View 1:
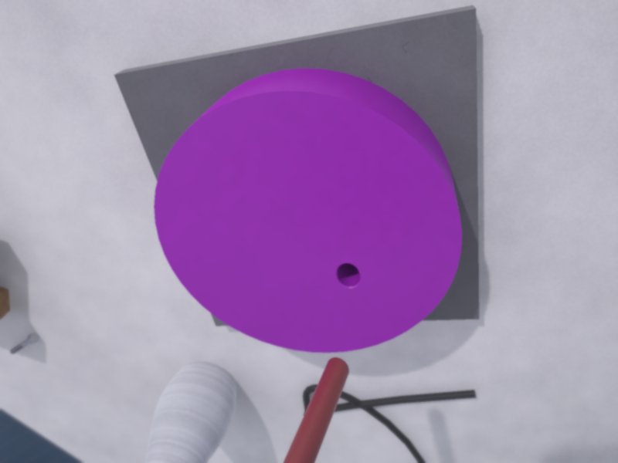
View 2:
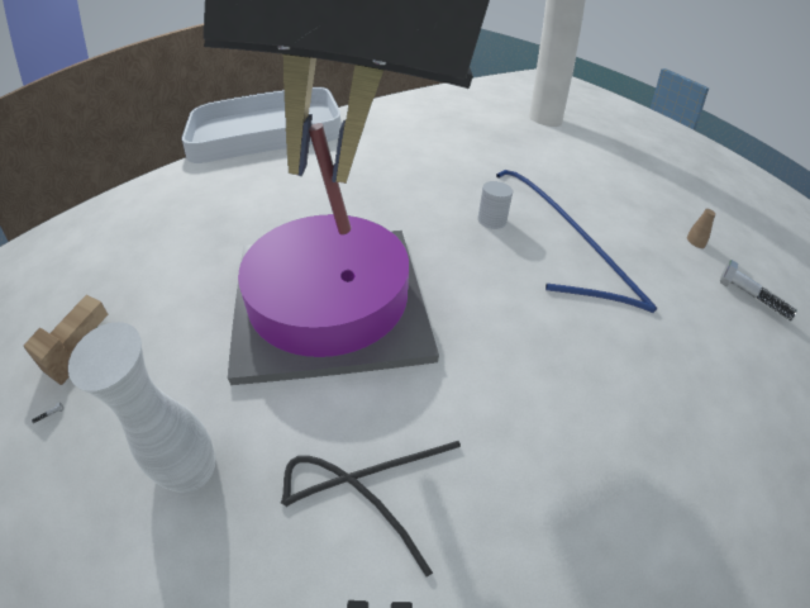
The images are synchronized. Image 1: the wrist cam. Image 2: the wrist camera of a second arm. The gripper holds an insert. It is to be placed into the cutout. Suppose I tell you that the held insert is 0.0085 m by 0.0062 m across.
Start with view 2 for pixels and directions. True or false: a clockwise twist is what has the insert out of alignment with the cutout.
True
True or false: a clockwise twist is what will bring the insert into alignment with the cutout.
False
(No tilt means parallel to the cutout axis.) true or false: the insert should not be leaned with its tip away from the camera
false
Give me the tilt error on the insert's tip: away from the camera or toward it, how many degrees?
Toward the camera, 2.5°
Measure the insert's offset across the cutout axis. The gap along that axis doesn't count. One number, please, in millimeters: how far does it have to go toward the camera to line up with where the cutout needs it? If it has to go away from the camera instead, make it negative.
-4.9 mm
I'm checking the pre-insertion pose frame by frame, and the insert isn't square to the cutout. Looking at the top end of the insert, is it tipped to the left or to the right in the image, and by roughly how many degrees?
To the left, about 10.8°
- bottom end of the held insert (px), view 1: [337, 368]
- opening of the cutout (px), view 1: [348, 275]
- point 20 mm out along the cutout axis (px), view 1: [341, 319]
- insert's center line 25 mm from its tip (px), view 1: [303, 451]
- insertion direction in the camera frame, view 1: [0.17, -0.54, 0.82]
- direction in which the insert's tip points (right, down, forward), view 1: [0.35, -0.50, 0.79]
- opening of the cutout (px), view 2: [347, 275]
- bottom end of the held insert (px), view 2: [344, 229]
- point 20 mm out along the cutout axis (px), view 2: [345, 246]
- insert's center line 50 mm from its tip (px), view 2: [317, 134]
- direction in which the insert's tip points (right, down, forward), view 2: [0.16, 0.71, 0.69]
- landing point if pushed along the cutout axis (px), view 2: [348, 281]
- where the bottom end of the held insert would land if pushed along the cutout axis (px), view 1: [349, 287]
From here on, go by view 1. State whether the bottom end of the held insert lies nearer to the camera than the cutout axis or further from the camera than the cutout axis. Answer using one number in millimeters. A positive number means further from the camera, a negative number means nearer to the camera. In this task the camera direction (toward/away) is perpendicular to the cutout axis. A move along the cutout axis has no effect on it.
4.8
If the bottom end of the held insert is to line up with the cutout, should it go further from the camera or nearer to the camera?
nearer
